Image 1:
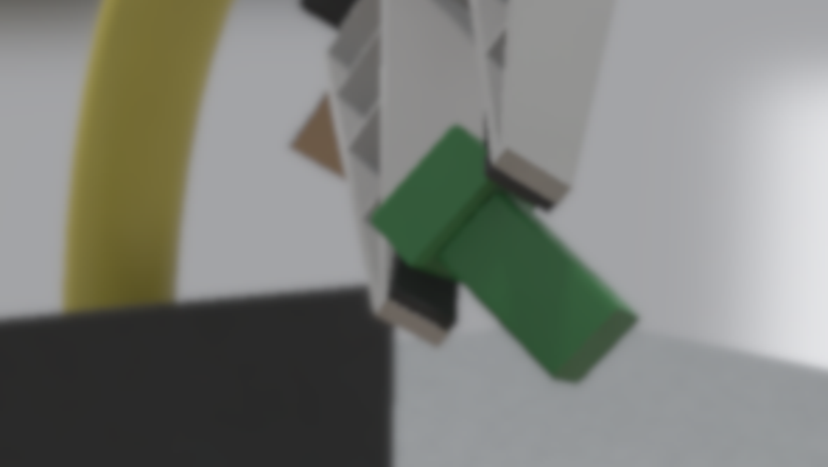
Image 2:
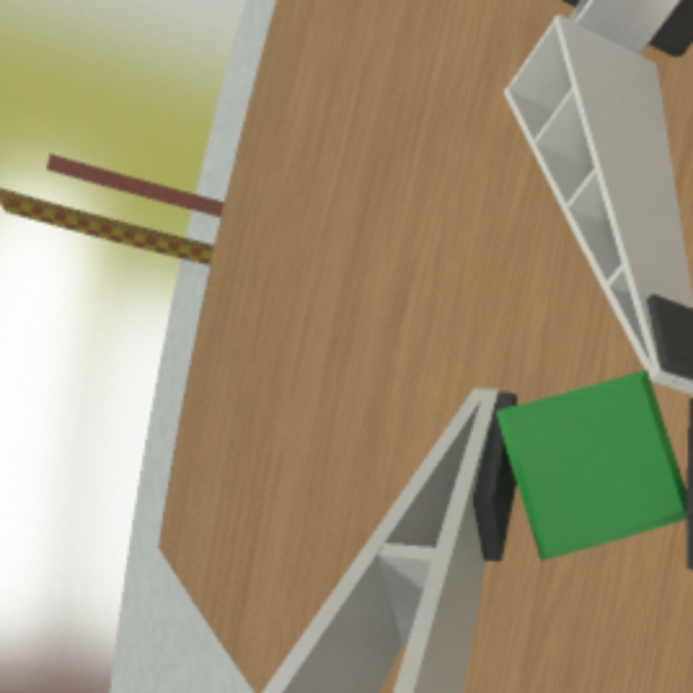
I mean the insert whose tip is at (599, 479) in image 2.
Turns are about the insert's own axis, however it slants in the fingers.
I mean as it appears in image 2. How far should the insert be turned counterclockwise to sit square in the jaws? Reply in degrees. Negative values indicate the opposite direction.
-18
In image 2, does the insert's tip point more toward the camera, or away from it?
Away
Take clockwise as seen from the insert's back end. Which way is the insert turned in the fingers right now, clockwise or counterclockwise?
Counterclockwise
